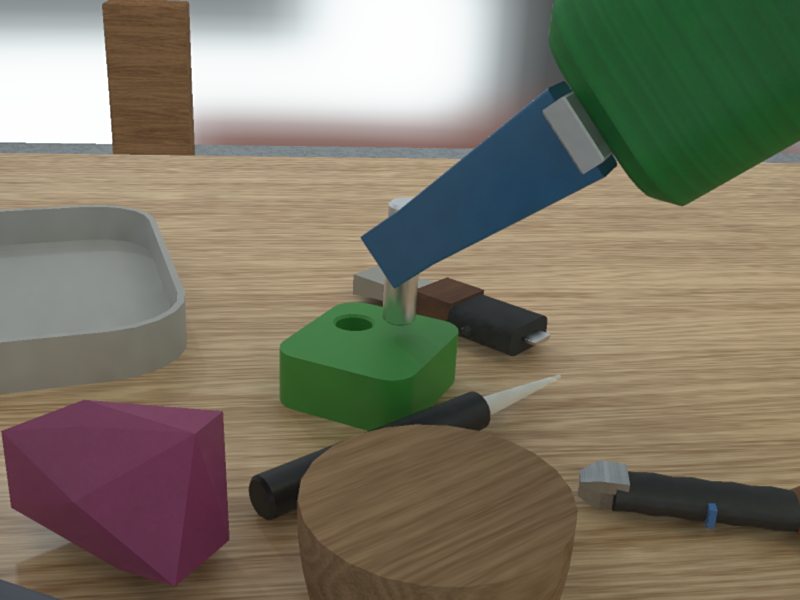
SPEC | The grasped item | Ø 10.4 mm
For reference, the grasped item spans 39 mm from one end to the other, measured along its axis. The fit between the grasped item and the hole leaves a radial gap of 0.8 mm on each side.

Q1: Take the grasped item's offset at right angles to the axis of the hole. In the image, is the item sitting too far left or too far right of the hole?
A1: Right
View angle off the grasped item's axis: 64.1 degrees
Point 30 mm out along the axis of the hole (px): (356, 233)
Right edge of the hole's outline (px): (372, 323)
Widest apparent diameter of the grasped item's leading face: 27 px
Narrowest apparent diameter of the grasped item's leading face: 12 px
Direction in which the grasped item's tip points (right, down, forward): [-0.06, 0.91, 0.42]
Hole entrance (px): (354, 322)
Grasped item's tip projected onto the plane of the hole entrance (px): (398, 332)

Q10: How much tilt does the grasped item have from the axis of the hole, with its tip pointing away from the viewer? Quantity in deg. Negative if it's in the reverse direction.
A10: 2.6

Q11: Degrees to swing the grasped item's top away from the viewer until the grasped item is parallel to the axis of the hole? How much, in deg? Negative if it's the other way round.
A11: 2.6
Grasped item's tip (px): (398, 319)
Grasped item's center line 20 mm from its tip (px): (402, 260)
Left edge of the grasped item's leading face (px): (385, 319)

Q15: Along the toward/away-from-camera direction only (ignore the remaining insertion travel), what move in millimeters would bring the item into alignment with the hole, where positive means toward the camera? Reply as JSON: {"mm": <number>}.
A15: {"mm": -6}
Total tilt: 2.7 degrees
